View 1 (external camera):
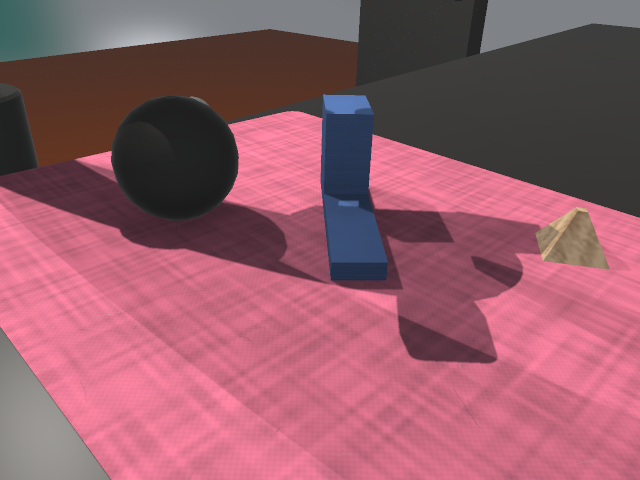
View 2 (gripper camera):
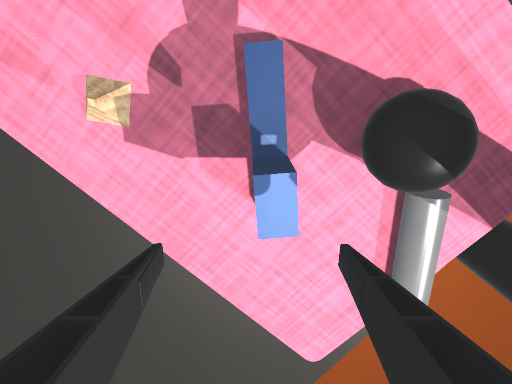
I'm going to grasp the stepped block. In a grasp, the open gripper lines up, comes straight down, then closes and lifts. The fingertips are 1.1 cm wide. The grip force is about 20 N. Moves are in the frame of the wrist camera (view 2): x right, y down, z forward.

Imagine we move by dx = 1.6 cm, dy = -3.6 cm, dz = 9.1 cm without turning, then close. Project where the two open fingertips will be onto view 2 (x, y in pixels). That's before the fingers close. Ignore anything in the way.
(222, 181) and (326, 182)

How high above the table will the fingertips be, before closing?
2.2 cm

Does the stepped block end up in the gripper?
Yes.

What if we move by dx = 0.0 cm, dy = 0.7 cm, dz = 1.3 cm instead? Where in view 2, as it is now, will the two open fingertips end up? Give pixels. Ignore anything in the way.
(171, 263) and (331, 264)

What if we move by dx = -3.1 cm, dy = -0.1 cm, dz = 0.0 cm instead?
(93, 252) and (270, 253)

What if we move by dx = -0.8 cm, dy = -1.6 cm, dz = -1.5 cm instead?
(131, 222) and (330, 223)

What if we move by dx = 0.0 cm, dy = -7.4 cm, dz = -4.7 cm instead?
(111, 29) and (385, 33)

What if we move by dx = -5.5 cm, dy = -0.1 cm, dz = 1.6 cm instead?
(63, 246) and (220, 246)

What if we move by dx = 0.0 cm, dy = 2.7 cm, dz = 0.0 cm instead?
(163, 314) and (339, 314)

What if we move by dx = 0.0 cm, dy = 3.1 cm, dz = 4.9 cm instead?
(188, 288) and (316, 288)
